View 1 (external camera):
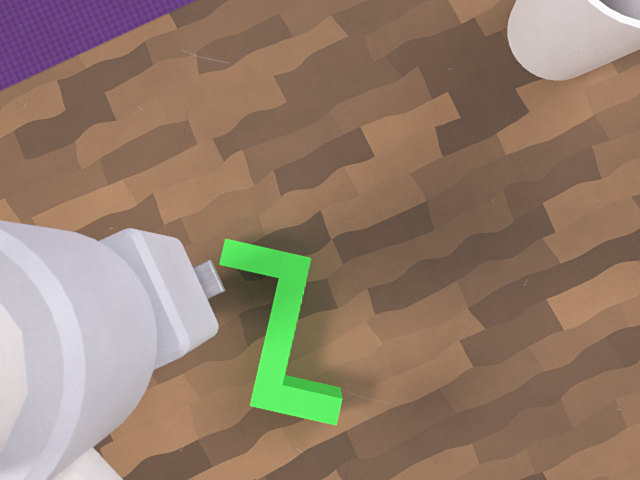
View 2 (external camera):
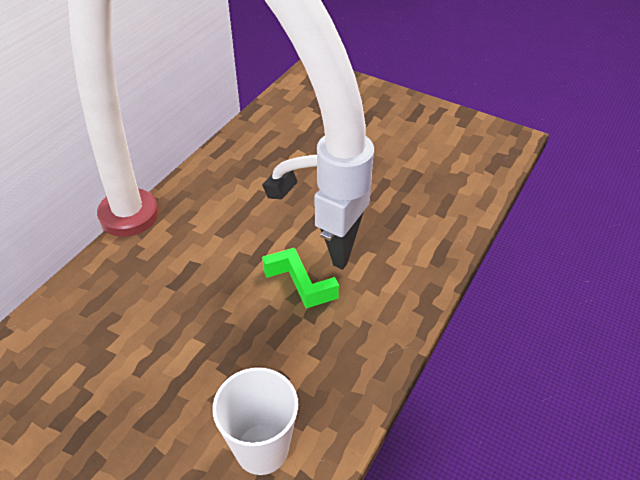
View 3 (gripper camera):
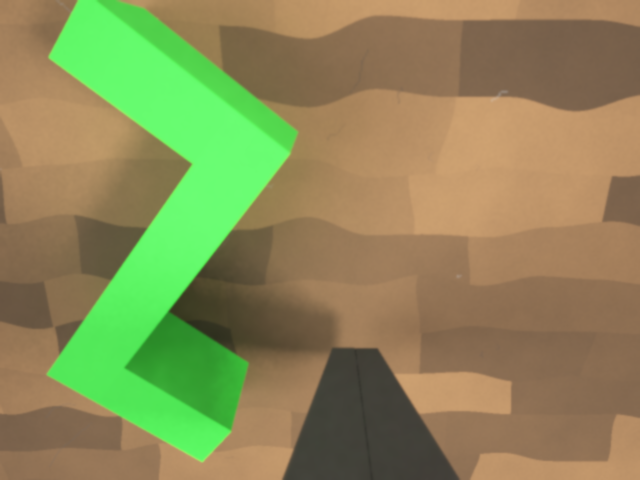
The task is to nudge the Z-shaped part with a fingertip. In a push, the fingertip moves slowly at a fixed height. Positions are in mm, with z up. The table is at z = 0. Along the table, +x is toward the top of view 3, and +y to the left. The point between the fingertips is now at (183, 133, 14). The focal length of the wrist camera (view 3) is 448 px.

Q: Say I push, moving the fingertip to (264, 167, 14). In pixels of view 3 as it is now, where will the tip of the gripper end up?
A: (211, 77)

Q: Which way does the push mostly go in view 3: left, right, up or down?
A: up

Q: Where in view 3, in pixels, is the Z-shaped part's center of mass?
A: (175, 250)

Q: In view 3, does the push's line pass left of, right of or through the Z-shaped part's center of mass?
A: Right of it

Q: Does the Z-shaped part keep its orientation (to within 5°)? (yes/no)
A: no
